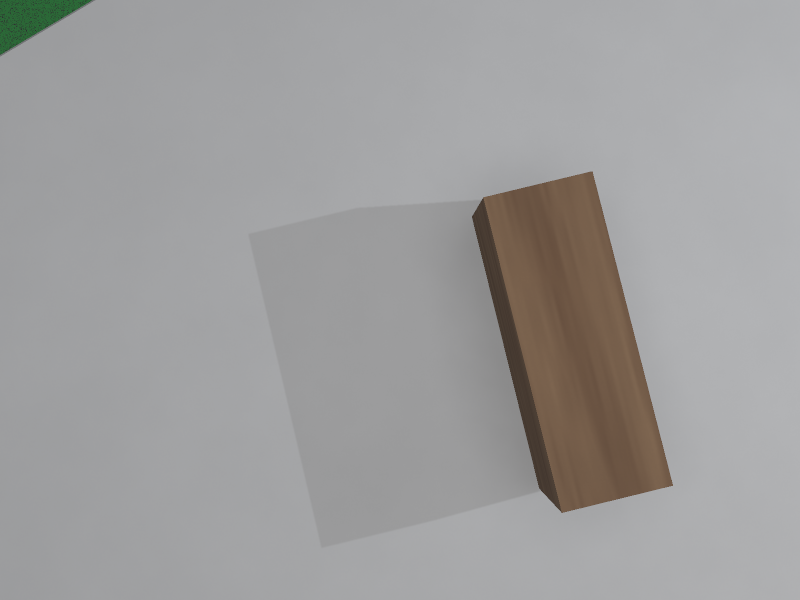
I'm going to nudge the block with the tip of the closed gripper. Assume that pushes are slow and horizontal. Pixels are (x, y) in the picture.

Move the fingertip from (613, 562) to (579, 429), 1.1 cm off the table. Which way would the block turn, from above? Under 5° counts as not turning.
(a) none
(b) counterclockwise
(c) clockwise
a
